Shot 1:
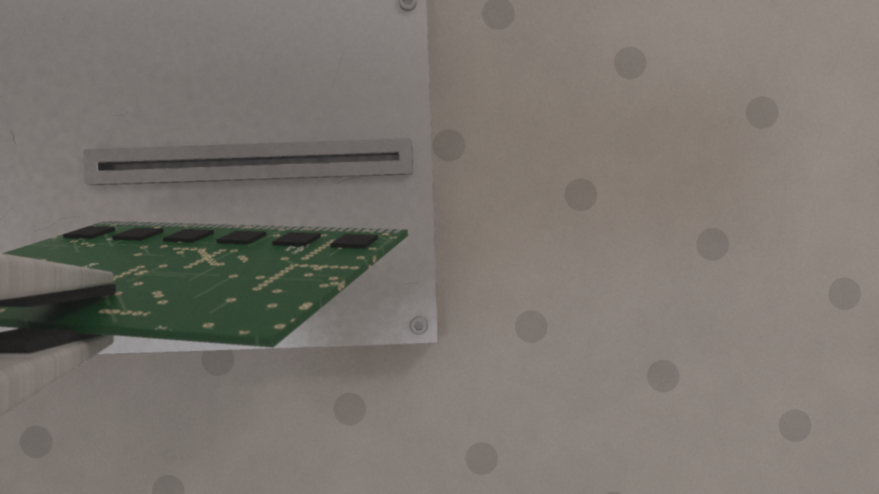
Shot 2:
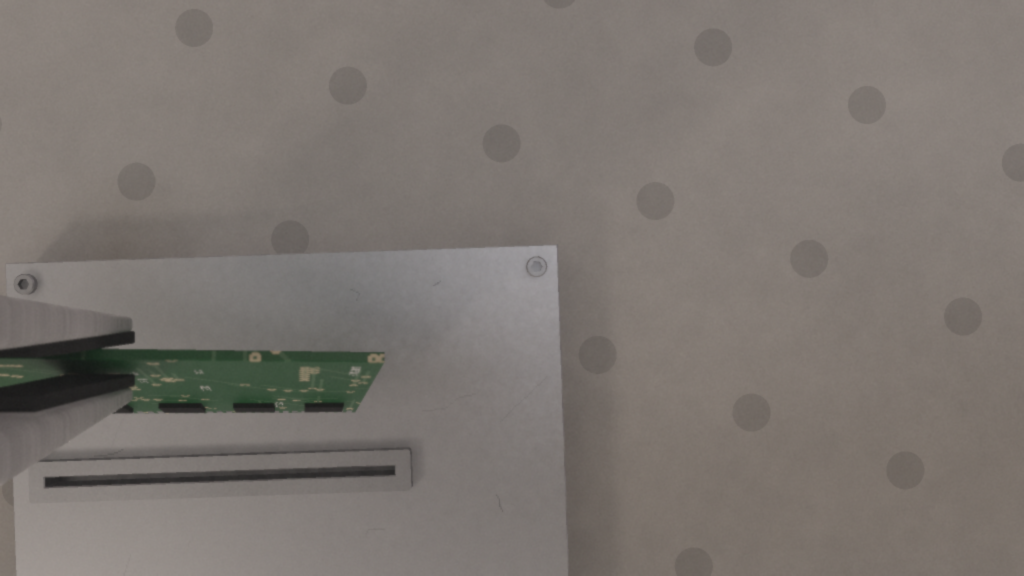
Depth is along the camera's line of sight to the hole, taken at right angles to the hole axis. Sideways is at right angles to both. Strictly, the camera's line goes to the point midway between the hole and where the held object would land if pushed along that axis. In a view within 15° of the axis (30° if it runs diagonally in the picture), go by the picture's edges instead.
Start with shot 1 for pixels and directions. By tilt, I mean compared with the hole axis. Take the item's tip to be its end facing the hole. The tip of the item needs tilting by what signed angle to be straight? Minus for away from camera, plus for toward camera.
-10.3°
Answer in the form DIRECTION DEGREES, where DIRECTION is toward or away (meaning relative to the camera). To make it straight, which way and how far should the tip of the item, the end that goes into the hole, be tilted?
away 10.3
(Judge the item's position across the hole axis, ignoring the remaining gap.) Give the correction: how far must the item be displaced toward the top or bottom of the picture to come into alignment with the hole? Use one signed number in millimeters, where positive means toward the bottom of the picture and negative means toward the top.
-17.3 mm
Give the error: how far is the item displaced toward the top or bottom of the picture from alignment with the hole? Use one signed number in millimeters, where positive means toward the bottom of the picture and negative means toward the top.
+17.3 mm
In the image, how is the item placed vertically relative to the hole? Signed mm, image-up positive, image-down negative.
-17.3 mm
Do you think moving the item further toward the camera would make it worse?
Yes
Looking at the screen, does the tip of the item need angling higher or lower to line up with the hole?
Lower
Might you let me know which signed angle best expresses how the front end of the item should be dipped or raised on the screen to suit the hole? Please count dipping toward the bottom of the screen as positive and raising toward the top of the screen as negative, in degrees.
+18.4°
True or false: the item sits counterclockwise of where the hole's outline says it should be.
False.
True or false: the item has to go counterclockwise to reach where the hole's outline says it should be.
True.
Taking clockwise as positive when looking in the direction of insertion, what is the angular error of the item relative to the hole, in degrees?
2.0°
